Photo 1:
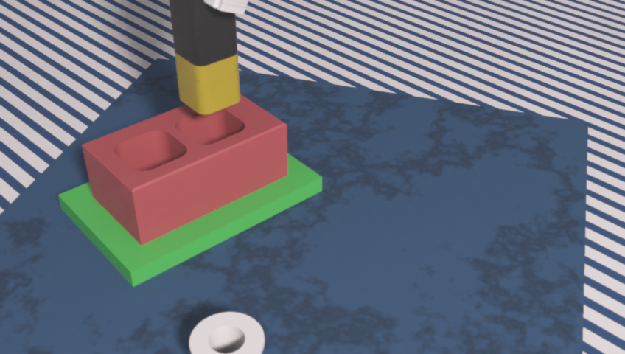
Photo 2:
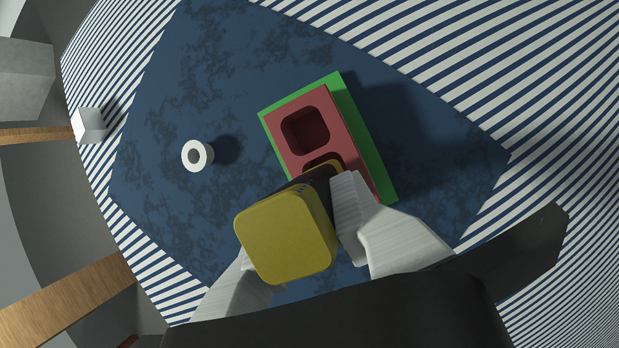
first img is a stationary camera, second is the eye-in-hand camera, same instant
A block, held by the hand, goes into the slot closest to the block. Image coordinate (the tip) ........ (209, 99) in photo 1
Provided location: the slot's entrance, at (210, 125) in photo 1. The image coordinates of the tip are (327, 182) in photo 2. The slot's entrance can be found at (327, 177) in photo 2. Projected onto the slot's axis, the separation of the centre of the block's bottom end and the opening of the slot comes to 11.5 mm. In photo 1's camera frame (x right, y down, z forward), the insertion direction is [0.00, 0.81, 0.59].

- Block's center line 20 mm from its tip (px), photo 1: (206, 57)
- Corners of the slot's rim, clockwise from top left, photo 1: (169, 123), (217, 104), (250, 127), (201, 148)
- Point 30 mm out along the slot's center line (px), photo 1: (204, 63)
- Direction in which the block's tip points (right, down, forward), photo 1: [-0.01, 0.80, 0.59]
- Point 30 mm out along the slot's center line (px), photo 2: (318, 186)
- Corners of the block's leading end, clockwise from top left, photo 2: (303, 173), (336, 158), (351, 191), (319, 205)
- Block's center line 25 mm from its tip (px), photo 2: (320, 192)
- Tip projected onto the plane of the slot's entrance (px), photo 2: (330, 178)
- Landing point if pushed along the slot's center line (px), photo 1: (212, 122)

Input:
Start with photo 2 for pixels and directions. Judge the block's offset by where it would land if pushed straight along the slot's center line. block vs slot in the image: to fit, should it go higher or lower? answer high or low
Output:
high

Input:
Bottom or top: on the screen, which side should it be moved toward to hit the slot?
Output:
top
